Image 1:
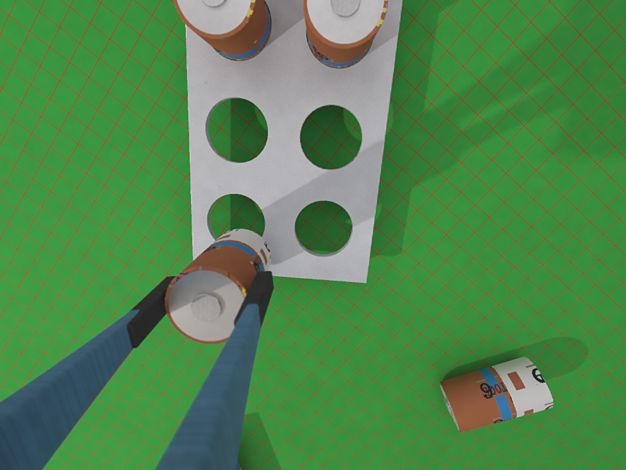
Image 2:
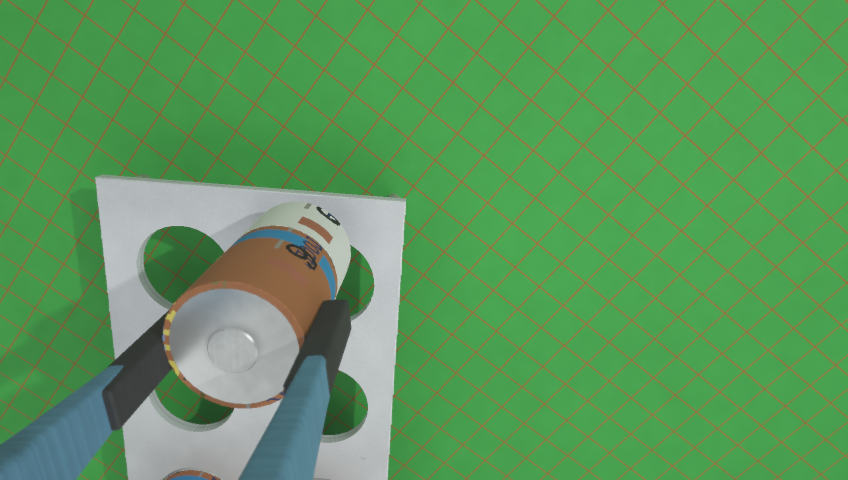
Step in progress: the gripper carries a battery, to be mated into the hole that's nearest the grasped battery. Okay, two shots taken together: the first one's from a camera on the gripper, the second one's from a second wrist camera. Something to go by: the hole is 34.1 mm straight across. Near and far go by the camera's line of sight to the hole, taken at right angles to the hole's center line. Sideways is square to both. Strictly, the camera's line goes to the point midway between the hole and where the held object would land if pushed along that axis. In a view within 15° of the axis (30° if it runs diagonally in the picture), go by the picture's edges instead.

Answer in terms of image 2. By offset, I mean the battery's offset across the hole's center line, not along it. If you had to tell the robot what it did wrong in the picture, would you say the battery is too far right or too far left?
I'd say it's too far left.
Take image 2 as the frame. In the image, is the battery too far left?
Yes
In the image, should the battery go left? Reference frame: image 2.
No
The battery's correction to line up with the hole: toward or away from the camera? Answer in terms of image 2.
Away
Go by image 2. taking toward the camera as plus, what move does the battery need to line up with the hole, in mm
-11.6 mm
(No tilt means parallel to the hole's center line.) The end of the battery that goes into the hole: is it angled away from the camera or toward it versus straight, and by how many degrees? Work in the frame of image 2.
Toward the camera, 2°
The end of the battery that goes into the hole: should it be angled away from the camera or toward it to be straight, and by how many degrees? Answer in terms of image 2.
Away from the camera, 2°
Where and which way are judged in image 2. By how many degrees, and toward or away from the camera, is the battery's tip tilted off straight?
2 degrees, toward the camera.
